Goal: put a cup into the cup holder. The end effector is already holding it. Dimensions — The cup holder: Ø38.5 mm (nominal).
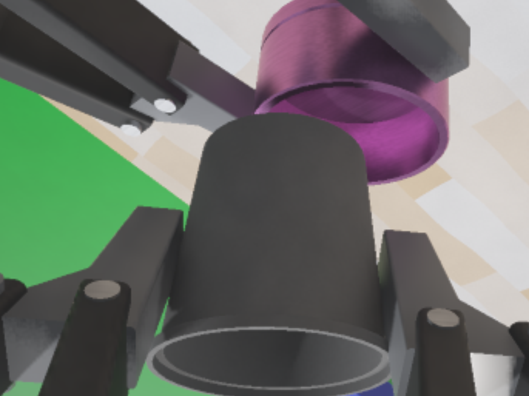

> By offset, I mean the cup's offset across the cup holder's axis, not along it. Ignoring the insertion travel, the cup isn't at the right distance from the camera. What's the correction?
Move it farther from the camera.
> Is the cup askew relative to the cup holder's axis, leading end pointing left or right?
Left
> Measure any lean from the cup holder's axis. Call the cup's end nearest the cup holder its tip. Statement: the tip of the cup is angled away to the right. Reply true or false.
false
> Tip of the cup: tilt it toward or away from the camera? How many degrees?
Toward, 4.6°
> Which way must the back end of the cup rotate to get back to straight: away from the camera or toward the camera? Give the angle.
Away from the camera, 4.6°
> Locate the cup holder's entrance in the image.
(349, 140)
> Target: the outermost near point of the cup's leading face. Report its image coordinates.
(284, 112)
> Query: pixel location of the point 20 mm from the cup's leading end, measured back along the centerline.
(279, 252)
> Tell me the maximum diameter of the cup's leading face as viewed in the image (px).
162 px
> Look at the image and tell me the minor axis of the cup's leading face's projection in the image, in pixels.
91 px
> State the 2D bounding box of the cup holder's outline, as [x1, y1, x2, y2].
[260, 87, 439, 182]
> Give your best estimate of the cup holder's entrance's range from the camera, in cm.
14.6 cm
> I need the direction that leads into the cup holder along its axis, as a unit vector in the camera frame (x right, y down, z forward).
[0.04, -0.91, 0.42]
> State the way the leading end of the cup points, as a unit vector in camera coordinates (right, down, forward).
[-0.01, -0.87, 0.49]
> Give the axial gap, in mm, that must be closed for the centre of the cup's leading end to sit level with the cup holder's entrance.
10 mm
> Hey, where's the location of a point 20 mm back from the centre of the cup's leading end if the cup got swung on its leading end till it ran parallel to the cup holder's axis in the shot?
(275, 255)
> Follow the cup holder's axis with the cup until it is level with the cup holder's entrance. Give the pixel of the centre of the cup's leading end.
(288, 121)
